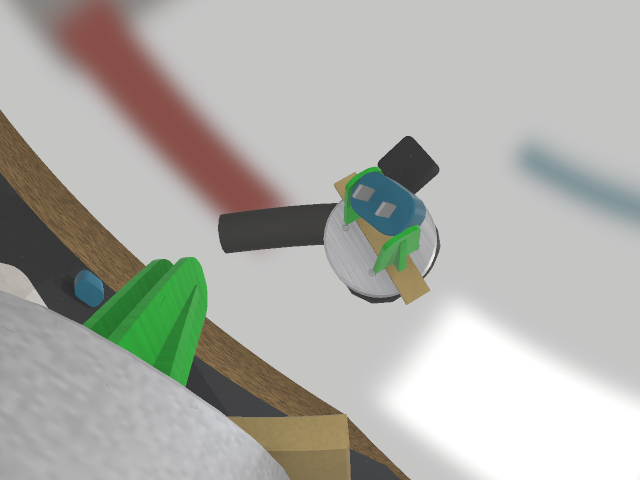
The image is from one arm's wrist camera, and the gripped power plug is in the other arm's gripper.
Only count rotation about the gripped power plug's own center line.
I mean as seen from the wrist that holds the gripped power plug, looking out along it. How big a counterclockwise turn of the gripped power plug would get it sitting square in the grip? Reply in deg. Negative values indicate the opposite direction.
19
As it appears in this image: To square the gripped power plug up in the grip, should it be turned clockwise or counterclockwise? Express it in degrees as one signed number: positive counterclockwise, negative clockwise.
-19
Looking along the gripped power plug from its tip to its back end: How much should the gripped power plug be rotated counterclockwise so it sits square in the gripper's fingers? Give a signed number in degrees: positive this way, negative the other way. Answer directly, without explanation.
-19
